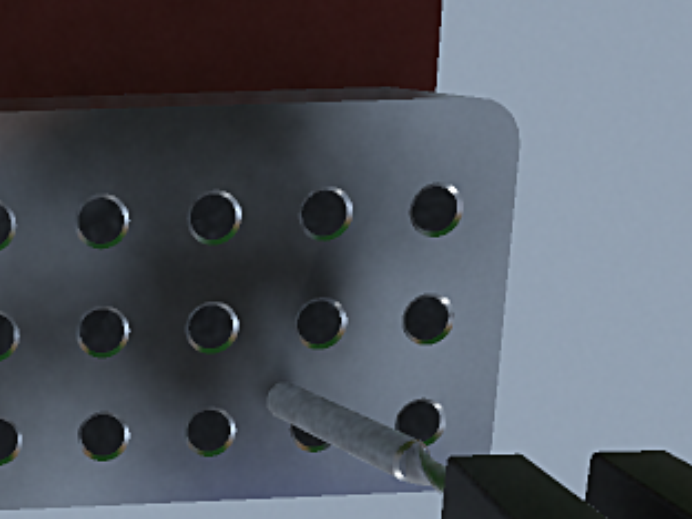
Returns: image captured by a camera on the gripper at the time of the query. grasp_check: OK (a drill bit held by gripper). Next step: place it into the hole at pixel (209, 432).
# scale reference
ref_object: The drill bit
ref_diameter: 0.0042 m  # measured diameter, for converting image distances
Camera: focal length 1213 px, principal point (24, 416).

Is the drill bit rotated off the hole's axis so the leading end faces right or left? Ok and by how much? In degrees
left, 14.2°
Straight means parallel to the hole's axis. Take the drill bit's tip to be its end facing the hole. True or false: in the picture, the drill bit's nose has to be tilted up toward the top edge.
True
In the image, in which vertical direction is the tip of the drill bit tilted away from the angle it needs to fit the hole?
Down
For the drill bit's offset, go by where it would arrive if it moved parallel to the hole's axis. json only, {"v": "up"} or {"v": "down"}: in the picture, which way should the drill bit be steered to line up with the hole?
{"v": "down"}
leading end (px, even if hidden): (281, 398)
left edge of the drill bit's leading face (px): (268, 399)
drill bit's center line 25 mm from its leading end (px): (407, 459)
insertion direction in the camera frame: [-0.05, -0.30, 0.95]
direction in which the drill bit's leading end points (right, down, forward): [-0.29, -0.25, 0.92]
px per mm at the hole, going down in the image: 8.1
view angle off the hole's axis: 21.5°
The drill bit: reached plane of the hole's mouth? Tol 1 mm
yes
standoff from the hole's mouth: 1 mm
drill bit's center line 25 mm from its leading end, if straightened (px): (346, 472)
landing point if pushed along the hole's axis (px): (280, 397)
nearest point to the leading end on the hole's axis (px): (210, 433)
